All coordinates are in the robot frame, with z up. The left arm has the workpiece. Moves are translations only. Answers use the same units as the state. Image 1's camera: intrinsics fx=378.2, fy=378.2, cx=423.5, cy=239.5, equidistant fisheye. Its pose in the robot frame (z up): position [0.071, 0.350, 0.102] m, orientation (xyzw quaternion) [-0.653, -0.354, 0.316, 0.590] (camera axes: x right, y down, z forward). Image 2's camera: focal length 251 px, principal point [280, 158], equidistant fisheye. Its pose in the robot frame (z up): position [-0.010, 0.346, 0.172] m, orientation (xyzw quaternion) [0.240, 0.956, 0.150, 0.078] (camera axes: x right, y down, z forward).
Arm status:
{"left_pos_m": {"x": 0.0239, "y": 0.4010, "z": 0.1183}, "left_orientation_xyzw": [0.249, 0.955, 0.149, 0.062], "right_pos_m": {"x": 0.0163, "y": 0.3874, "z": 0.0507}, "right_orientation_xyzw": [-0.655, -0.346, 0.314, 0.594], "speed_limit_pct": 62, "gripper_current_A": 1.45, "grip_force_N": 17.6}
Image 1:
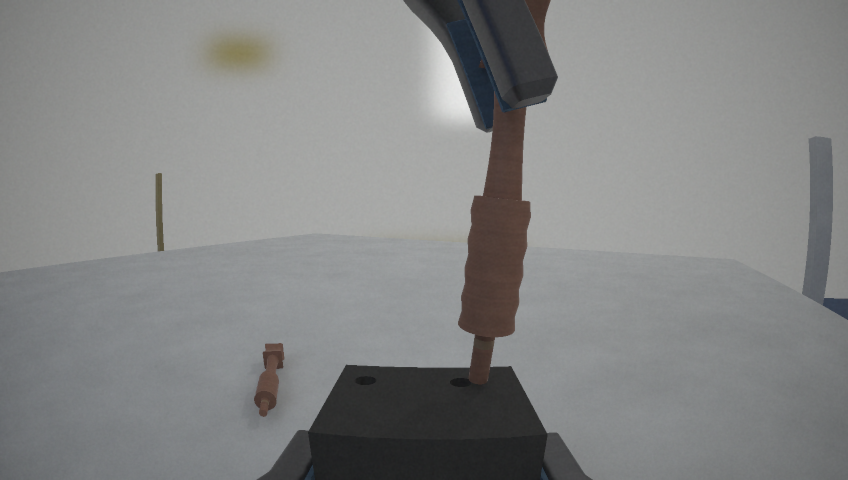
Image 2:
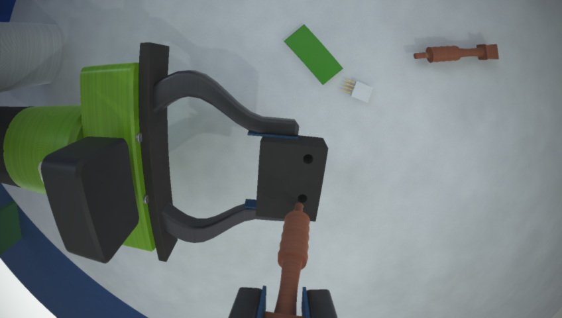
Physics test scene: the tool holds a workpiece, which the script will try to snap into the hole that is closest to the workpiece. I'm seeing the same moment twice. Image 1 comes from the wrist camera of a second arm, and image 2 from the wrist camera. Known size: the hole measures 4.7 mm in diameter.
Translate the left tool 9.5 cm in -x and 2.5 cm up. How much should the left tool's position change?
{"x": -0.0950, "y": 0.0000, "z": 0.0250}
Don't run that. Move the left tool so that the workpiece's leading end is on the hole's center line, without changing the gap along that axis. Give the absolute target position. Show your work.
Now at {"x": 0.0239, "y": 0.4010, "z": 0.1183}
Move by {"x": -0.0030, "y": -0.0021, "z": -0.0001}
x: 0.0239 - 0.0030 = 0.0209
y: 0.4010 - 0.0021 = 0.3989
z: 0.1183 - 0.0001 = 0.1182
Final answer: {"x": 0.0209, "y": 0.3989, "z": 0.1182}
